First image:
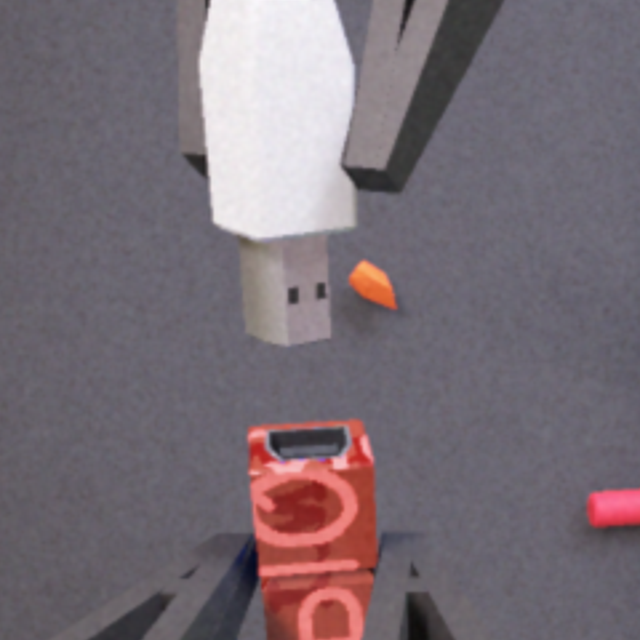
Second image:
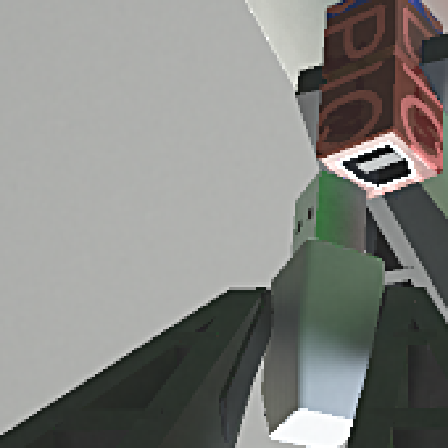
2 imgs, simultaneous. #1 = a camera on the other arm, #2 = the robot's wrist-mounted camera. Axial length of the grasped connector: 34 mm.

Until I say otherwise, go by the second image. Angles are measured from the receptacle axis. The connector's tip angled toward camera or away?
away
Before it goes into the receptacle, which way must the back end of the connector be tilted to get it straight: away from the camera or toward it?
The back end must be tilted 2° away from the camera.
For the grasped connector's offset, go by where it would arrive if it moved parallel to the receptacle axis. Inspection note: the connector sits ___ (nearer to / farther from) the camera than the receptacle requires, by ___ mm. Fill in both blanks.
Nearer to, 6.9 mm
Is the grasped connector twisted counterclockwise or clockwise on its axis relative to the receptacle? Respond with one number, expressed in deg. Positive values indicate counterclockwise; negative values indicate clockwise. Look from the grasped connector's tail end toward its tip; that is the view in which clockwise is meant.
29
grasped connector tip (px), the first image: (292, 336)
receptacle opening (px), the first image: (308, 443)
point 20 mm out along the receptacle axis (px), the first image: (296, 263)
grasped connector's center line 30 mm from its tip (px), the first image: (275, 44)
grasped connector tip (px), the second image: (333, 192)
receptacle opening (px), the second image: (379, 167)
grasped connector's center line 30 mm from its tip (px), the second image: (318, 398)
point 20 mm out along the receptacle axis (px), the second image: (375, 290)
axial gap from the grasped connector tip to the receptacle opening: 9.3 mm
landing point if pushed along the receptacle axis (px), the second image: (336, 135)
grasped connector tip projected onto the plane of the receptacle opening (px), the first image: (298, 412)
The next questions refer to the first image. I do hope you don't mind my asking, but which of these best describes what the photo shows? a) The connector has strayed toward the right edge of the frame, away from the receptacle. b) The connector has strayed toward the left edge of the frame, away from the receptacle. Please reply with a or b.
b
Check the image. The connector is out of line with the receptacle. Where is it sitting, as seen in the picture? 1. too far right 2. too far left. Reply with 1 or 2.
2
